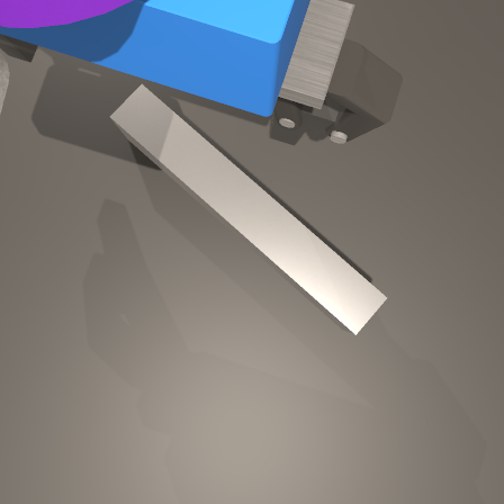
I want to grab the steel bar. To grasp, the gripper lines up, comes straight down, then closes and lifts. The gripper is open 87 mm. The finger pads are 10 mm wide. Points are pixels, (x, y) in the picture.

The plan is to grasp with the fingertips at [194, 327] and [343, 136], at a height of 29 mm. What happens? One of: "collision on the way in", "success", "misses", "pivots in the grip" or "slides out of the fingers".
misses
